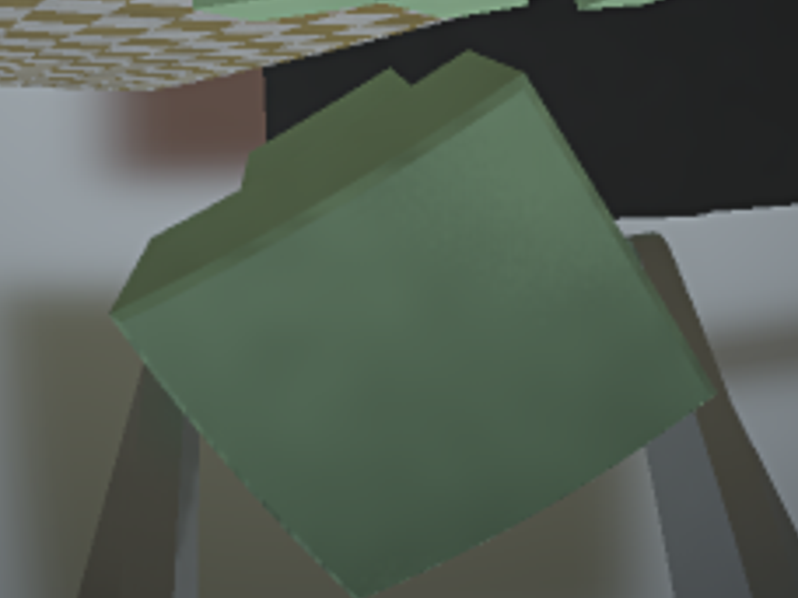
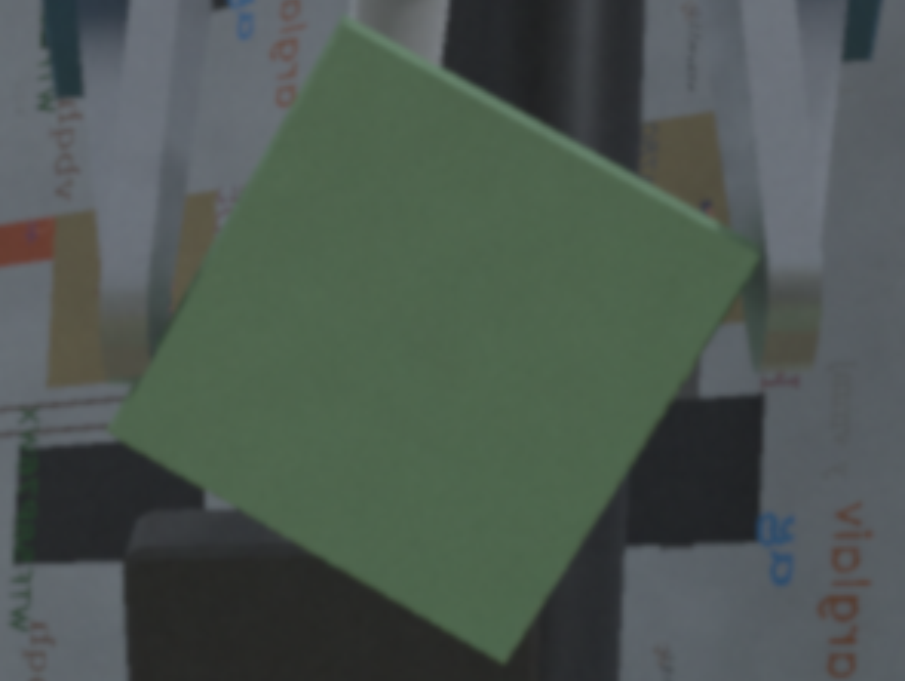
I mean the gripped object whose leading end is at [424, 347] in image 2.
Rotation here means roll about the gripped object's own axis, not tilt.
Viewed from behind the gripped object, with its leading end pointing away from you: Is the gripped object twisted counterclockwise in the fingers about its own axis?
yes
